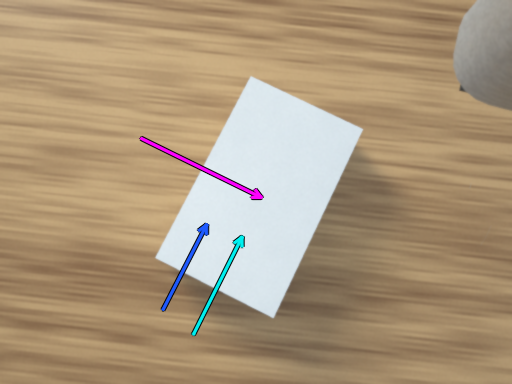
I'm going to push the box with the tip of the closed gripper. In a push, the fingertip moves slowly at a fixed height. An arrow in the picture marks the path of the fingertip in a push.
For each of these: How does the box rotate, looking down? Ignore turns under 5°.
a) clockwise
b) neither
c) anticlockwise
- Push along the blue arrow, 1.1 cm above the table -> a
